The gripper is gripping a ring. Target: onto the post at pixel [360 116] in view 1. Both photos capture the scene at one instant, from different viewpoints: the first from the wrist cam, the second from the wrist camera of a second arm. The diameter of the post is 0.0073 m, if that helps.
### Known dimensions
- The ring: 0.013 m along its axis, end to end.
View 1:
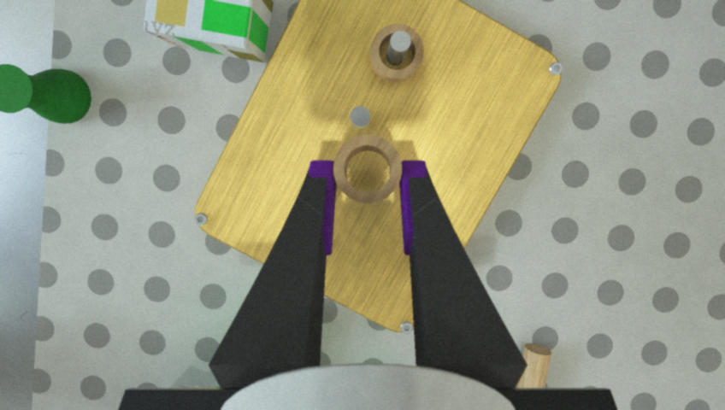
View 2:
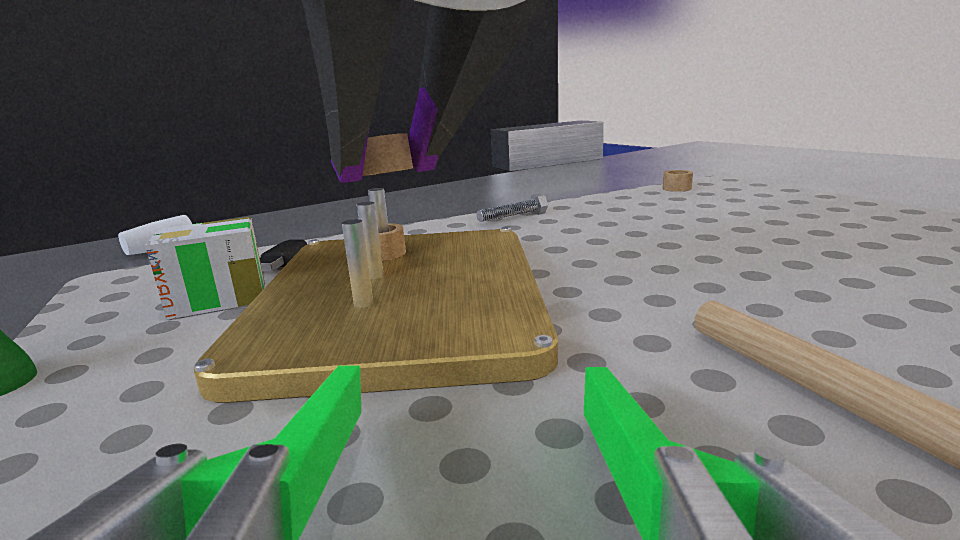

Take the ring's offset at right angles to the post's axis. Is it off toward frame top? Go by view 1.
No
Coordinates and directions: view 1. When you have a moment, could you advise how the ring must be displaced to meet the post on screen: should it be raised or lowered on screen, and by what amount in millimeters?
Raised, 19 mm
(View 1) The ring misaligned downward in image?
Yes
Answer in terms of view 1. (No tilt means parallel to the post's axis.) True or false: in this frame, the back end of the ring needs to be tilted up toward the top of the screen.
False
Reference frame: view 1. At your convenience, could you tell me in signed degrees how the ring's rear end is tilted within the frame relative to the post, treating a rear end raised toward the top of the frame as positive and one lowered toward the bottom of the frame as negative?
+9°
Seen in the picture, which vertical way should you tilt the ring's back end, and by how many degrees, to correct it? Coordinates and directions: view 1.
Down, 9°
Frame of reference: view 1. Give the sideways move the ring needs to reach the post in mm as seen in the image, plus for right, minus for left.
-3 mm
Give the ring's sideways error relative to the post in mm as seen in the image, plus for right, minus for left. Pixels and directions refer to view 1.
+3 mm
